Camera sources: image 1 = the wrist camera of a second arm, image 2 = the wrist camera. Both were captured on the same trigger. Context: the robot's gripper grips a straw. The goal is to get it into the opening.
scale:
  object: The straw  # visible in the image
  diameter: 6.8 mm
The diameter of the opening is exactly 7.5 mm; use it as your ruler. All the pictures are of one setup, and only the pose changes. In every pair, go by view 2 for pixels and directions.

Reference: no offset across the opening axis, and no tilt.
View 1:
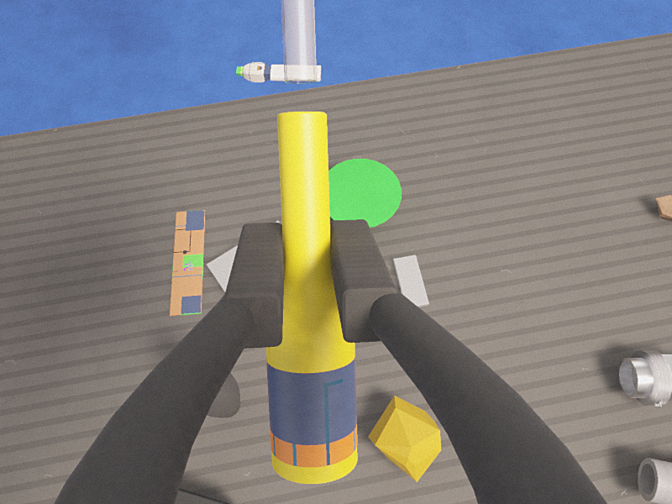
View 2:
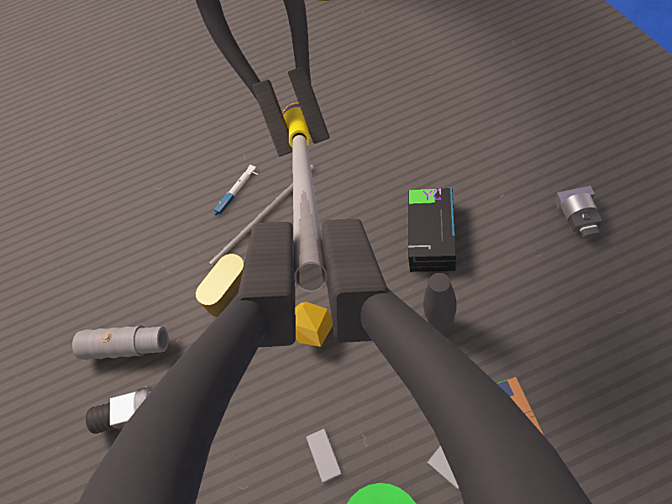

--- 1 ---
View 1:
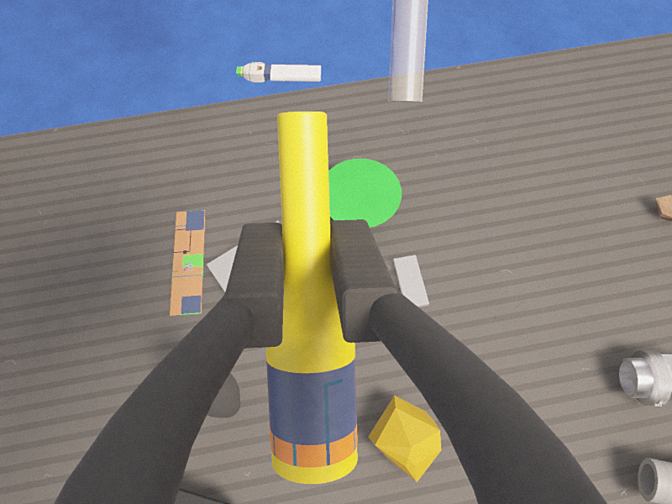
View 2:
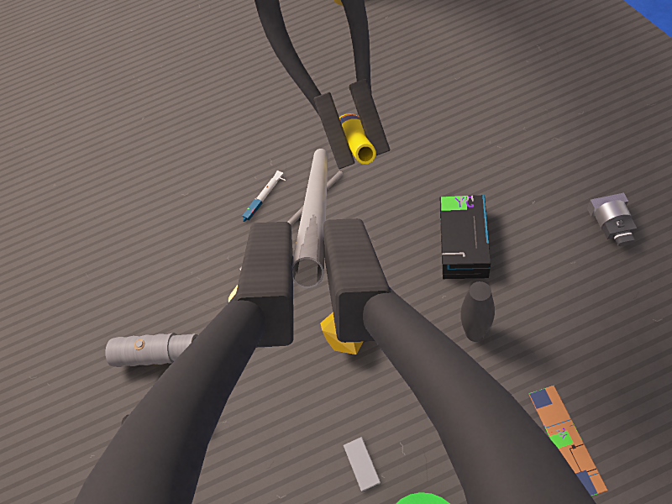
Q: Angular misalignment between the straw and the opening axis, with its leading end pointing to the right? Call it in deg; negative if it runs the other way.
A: 3.8
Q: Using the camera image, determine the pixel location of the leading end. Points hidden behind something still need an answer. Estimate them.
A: [320, 155]
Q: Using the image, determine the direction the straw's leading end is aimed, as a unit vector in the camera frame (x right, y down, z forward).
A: [-0.01, -0.31, 0.95]
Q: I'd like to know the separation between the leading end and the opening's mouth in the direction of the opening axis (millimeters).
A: 1.4
